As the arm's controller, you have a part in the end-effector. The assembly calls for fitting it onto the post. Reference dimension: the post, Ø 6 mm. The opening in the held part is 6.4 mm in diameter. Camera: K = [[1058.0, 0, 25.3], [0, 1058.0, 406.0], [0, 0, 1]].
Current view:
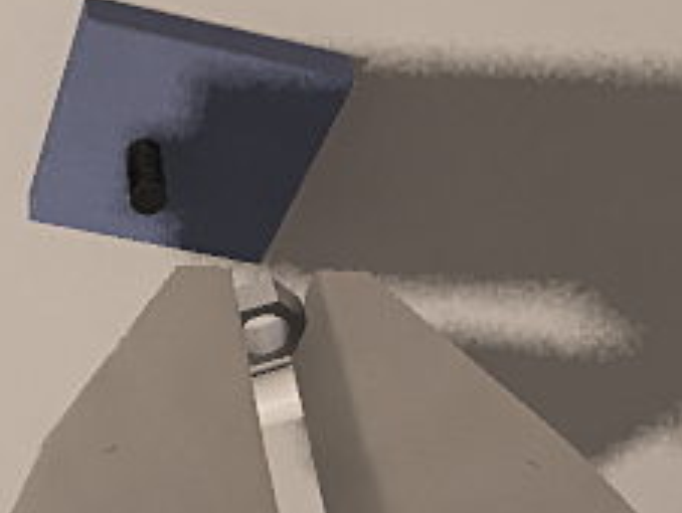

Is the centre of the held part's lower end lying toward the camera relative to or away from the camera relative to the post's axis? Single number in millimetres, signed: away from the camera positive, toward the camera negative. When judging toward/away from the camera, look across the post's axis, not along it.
-5.0
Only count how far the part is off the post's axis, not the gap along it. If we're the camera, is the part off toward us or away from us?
toward us
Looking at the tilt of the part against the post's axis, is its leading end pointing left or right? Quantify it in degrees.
3 degrees left
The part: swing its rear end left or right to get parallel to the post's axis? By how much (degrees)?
3 degrees left
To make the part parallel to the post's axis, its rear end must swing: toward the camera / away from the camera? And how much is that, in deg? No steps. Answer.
2 degrees away
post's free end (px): [148, 200]
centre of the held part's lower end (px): [256, 308]
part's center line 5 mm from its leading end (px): [263, 334]
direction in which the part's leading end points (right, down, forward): [-0.02, -0.71, 0.71]
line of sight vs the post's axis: 37 degrees
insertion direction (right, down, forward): [0.01, -0.74, 0.67]
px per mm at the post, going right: 6.6
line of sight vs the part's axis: 42 degrees
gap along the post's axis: 32.7 mm
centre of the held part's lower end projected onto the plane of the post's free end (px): [226, 158]
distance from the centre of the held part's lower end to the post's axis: 13.3 mm
